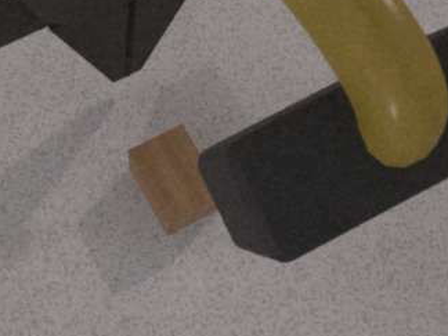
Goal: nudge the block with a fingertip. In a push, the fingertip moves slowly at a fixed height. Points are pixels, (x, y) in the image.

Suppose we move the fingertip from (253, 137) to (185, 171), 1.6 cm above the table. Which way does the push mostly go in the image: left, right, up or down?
left

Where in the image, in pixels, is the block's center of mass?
(174, 181)

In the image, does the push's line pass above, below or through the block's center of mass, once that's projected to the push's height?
Through it

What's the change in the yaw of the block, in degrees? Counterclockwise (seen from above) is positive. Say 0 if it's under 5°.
0
